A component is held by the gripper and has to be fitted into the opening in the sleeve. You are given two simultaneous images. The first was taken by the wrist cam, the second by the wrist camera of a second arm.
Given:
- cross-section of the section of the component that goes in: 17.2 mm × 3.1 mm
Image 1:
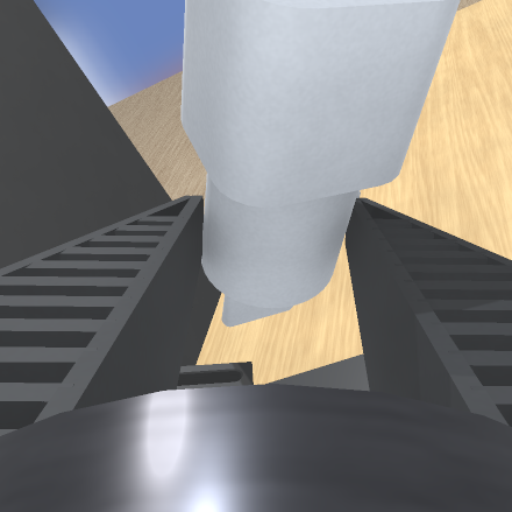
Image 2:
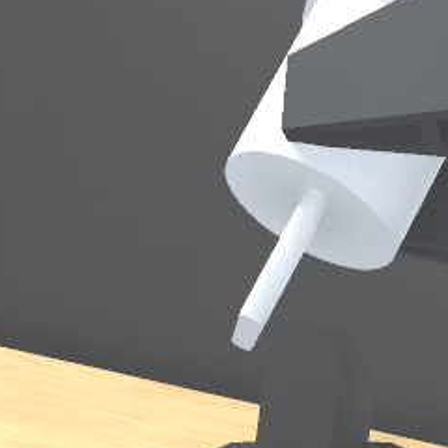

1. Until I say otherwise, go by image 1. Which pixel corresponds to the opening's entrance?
[198, 377]
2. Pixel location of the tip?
[258, 313]
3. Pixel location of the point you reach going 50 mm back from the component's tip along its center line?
[293, 128]
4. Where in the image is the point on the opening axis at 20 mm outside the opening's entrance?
[190, 293]
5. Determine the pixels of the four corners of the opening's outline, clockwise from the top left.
[155, 375], [240, 369], [241, 380], [154, 386]
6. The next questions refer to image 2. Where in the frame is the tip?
[245, 333]
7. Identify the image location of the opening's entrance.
[327, 351]
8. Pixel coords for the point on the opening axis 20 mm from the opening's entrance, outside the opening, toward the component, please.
[347, 184]
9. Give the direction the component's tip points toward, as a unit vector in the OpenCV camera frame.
[-0.45, 0.88, -0.16]
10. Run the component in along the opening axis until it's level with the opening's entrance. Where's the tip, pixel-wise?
[240, 369]
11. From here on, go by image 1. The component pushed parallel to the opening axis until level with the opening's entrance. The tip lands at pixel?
[258, 331]
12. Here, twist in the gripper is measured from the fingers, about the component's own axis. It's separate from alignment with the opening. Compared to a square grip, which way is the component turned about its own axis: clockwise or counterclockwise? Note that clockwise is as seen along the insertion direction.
counterclockwise
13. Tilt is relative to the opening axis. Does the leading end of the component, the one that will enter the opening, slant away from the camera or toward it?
away
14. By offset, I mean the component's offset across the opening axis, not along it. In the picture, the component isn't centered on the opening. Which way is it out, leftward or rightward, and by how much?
Rightward, 13.4 mm
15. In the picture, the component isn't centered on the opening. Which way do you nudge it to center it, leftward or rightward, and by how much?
Leftward, 13.4 mm
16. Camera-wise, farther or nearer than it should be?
Farther
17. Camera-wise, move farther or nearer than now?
Nearer
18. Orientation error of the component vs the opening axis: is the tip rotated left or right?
left
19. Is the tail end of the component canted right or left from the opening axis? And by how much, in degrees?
right, 7 degrees
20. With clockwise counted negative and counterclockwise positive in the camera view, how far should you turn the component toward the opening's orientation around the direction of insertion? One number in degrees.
-21°
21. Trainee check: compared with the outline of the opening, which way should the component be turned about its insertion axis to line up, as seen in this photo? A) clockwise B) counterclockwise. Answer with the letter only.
A
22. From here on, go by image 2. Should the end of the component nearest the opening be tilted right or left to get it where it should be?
right
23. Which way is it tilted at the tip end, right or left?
left
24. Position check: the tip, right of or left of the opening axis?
left
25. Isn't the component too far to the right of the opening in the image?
No
